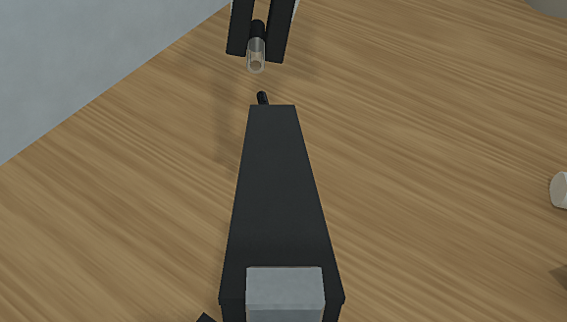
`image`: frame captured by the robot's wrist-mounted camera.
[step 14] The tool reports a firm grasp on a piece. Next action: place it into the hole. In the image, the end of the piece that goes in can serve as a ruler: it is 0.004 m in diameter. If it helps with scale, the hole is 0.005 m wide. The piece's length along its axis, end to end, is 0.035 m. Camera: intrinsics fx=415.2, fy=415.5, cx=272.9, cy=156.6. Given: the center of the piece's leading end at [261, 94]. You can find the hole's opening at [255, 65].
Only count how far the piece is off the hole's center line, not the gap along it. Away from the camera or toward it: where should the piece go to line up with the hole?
Toward it
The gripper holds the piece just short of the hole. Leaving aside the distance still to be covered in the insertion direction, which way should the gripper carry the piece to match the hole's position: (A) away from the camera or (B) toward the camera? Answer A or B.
B
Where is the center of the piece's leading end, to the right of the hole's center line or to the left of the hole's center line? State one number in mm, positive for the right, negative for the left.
+2.6
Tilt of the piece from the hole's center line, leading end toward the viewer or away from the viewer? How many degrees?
away, 2°
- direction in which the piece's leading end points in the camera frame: [-0.17, -0.65, 0.74]
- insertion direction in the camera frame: [-0.01, -0.68, 0.73]
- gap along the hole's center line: 19.1 mm
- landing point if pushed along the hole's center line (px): [261, 69]
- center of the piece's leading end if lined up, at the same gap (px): [254, 90]
